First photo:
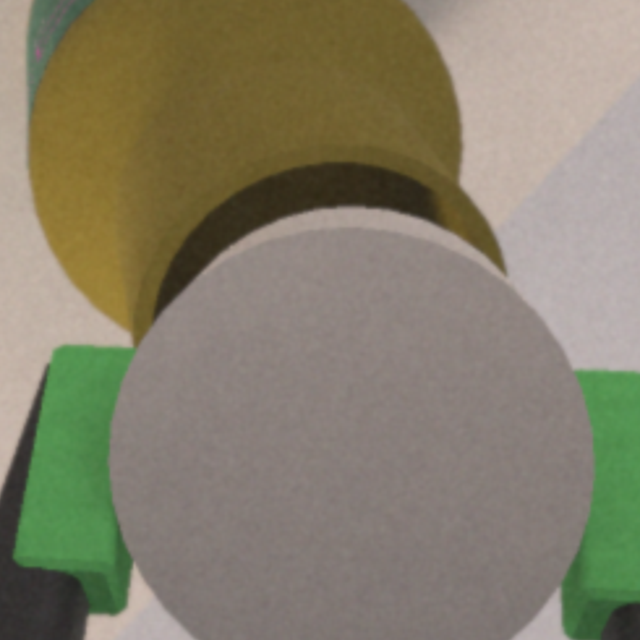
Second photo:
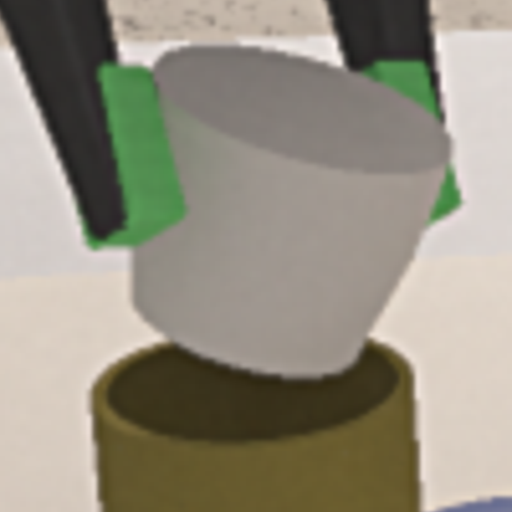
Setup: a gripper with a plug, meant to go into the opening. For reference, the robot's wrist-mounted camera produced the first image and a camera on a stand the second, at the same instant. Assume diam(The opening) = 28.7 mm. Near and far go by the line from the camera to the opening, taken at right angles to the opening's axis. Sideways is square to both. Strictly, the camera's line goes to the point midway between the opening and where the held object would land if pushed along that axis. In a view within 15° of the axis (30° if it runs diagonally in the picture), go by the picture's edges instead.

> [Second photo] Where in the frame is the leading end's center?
(243, 323)
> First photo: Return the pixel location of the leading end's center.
(354, 359)
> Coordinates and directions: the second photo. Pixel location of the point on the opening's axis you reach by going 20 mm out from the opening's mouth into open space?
(237, 192)
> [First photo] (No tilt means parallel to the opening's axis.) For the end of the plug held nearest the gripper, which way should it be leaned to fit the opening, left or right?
right
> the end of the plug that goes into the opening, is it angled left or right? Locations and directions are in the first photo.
right
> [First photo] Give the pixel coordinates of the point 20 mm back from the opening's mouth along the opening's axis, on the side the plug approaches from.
(385, 457)
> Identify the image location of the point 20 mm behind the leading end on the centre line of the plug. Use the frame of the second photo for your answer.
(296, 135)
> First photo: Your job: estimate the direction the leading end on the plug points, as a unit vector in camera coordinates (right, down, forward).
[0.05, -0.11, 0.99]
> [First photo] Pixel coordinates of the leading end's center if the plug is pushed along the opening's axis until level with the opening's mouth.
(335, 319)
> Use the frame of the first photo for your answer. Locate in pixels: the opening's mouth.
(326, 325)
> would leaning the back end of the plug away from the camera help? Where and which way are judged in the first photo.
yes
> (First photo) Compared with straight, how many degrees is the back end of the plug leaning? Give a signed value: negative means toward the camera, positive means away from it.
-17°
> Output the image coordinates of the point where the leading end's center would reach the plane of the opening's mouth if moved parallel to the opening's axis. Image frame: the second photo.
(248, 388)
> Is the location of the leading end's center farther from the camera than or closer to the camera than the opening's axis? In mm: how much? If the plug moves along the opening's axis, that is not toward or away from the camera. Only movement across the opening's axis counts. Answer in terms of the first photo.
Closer, 0.1 mm
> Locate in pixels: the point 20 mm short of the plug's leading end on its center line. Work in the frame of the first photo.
(350, 449)
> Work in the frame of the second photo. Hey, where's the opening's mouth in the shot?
(252, 385)
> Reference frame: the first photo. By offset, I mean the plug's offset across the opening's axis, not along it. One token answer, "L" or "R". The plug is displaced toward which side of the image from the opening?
R
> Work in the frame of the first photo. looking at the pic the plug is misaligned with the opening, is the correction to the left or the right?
to the left
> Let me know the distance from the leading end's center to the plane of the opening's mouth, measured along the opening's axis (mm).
6.8 mm
